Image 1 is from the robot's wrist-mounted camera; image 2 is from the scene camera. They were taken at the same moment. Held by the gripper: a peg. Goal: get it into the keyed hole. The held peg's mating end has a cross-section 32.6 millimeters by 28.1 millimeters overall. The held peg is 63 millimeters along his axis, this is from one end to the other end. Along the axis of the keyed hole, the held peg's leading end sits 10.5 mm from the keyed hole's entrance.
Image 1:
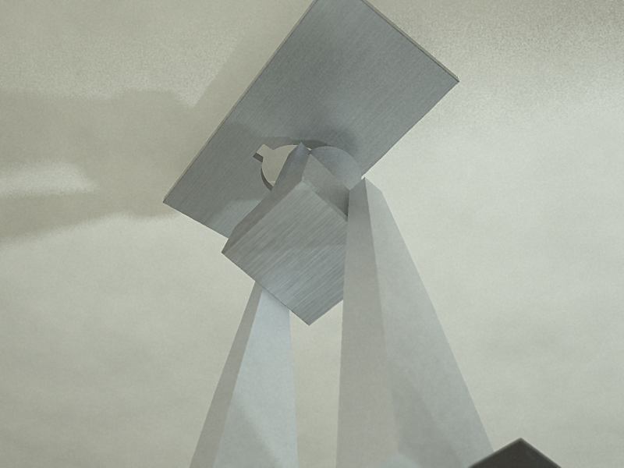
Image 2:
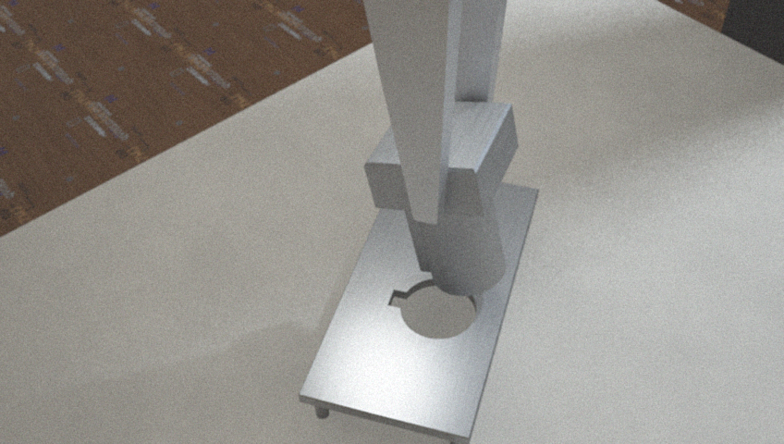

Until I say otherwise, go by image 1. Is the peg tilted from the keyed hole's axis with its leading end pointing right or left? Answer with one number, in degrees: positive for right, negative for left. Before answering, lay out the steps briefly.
Leading end at (327, 178)
50 mm back along its center line: (311, 237)
If it were straight, that would be at (328, 262)
The difference has a component of 18.6 px left
At about 2.93 px/mm, that's 18.6 / 2.93 = 6.3 mm
Its tail end leans asin(6.3 / 50) = 7° that way, so its leading end points right
Answer: 7

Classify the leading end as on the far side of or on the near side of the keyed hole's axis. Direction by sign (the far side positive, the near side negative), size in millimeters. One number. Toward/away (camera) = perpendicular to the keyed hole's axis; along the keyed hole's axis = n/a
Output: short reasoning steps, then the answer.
Image 1: leading end at (327, 178), keyed hole at (294, 173)
Image 2: leading end at (468, 270), keyed hole at (438, 307)
Let g be the gap along the axis, d the offset away from image 1's camera, and s the offset to the right in image 1
s ≈ 14.3 mm
In image 1 it looks 1.1 mm out along the axis: 0.57 g + 0.82 d - 0.04 s = 1.1
In image 2 it looks 14.4 mm out along the axis: 0.61 g - 0.74 d + 0.29 s = 14.4
Solving: g = 10.5 mm, d = -5.2 mm
Answer: -5.2

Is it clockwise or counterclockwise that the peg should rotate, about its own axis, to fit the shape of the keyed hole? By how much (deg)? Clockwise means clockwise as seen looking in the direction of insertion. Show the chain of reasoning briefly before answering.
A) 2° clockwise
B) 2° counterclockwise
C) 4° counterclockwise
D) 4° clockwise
Across its leading end, its midline runs from (298, 151) to (355, 204)
Matched to the keyed hole, that would run from (296, 153) to (357, 202)
So it's rolled about 4° clockwise
Answer: C

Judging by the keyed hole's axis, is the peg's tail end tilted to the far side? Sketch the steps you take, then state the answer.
If it were straight, the peg would be seen about 35° from end-on
It's seen about 24° from end-on
Its tail end leans 35 - 24 = 11° to the near side, so its leading end points to the far side
Answer: no
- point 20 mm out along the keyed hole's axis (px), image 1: (292, 201)
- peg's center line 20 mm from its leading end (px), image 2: (460, 229)
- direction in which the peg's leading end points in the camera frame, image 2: [0.21, 0.77, 0.61]
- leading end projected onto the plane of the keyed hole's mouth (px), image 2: (468, 287)
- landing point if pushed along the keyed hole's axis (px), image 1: (327, 164)

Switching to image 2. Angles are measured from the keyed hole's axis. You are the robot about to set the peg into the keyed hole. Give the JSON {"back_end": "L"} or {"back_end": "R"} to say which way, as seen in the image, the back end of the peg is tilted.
{"back_end": "L"}

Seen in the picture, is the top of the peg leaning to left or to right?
left
